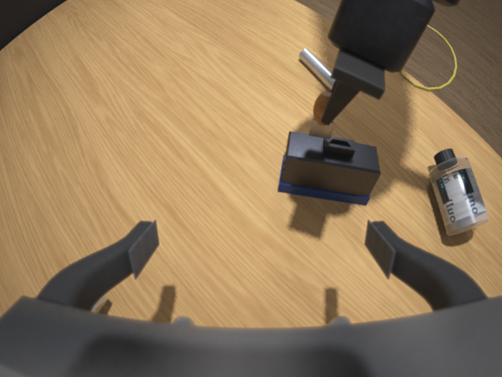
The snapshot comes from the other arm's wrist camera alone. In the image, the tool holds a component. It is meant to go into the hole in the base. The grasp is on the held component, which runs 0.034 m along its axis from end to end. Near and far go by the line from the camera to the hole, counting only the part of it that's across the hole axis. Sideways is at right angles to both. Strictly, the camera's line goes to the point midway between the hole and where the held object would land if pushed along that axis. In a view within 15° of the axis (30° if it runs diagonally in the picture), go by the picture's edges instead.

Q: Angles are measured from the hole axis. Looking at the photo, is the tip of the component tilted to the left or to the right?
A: To the right.
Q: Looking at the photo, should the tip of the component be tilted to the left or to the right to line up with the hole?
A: To the left.
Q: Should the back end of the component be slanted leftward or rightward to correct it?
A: It should be slanted rightward.
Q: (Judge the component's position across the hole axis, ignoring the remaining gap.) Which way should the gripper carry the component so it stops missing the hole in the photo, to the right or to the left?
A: It should carry it to the right.
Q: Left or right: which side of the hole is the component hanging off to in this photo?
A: left
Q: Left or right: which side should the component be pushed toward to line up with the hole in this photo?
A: right
